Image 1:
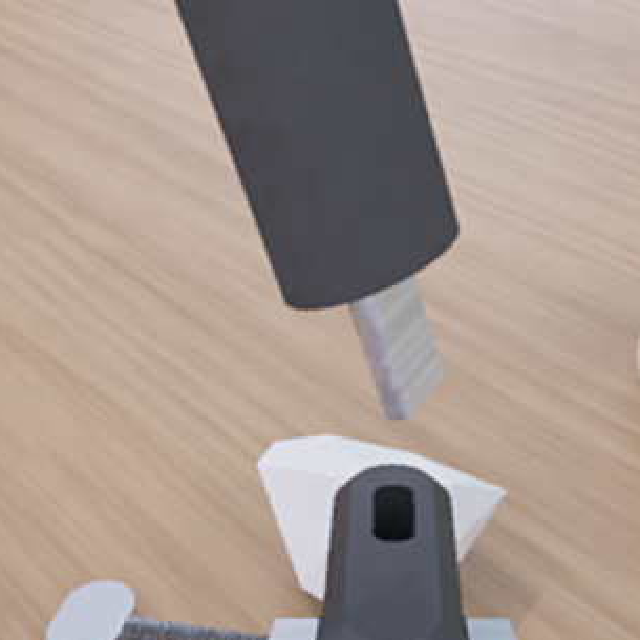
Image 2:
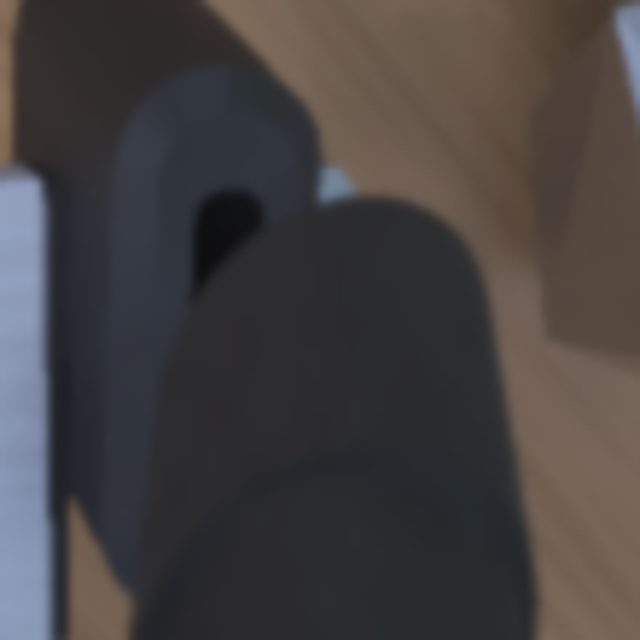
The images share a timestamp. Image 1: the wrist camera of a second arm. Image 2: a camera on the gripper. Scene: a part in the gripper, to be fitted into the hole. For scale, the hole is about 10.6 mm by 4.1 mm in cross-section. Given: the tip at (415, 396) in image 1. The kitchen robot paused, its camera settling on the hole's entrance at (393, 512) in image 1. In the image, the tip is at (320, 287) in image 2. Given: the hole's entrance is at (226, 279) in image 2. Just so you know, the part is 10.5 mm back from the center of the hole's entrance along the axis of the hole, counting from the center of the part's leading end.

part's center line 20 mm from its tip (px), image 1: (349, 187)
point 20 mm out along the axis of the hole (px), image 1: (394, 311)
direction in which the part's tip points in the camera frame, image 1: [0.29, 0.83, 0.47]
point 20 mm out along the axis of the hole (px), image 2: (333, 421)
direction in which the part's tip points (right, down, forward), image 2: [0.00, -0.36, 0.93]
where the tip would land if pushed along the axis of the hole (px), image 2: (264, 220)
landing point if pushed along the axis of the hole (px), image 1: (414, 494)

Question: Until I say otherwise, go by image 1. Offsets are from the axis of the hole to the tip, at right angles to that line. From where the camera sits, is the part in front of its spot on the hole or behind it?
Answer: behind

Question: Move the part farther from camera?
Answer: No

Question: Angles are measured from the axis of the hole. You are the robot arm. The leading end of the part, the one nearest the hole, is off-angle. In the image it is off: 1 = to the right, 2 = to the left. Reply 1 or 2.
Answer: 1

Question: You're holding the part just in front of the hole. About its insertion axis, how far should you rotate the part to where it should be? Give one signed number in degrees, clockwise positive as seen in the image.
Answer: -26°

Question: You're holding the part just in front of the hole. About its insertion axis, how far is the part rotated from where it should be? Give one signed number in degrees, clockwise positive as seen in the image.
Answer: +26°
